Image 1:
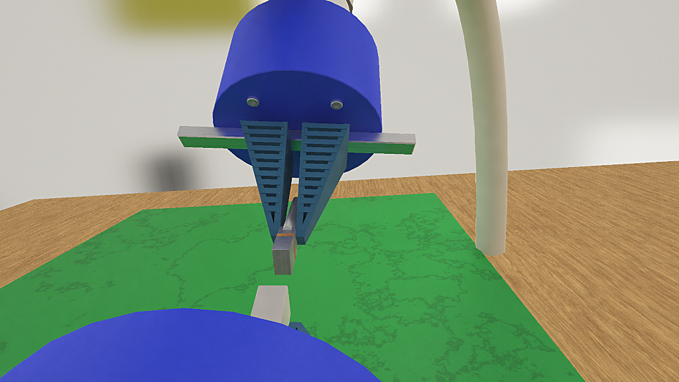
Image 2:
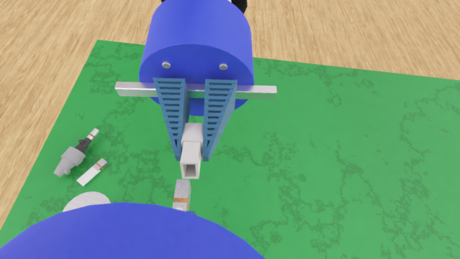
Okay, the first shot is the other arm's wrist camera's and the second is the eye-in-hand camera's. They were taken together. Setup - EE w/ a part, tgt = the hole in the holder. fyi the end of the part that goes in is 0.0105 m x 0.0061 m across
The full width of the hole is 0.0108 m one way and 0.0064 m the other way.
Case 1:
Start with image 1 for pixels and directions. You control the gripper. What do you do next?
Swing the part's tail end 2.6° to the left and 9.4° toward the viewer, pivoting on its tip. Move the part 5.3 mm away from the viewer. Then push it straight in.
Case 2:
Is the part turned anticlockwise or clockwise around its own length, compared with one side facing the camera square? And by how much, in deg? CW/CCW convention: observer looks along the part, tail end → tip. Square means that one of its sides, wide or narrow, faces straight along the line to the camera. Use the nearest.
clockwise, 18.3°
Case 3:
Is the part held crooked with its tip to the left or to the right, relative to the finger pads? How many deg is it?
left, 0.6°
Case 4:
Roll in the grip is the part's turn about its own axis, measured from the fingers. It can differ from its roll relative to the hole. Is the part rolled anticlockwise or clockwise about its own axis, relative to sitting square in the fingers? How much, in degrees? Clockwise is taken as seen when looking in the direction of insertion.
clockwise, 3.1°
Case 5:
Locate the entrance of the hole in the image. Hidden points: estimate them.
(274, 300)
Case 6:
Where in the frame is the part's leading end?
(281, 262)
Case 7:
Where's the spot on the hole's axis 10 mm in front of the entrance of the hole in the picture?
(279, 277)
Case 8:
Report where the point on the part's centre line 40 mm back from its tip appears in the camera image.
(296, 213)
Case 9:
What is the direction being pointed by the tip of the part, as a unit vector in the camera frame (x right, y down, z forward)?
[-0.01, 0.36, -0.93]
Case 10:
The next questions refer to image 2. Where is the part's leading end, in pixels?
(184, 184)
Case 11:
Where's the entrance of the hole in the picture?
(189, 171)
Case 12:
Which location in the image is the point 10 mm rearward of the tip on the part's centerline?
(181, 204)
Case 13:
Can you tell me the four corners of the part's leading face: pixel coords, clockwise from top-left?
(177, 179), (189, 179), (190, 188), (179, 188)
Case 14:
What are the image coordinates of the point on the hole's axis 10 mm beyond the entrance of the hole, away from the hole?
(187, 186)
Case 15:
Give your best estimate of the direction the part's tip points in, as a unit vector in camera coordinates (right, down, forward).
[0.00, -0.78, 0.62]
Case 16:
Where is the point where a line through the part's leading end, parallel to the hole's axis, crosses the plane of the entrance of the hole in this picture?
(187, 164)
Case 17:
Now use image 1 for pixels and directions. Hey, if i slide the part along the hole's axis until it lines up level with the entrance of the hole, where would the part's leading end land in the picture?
(276, 289)
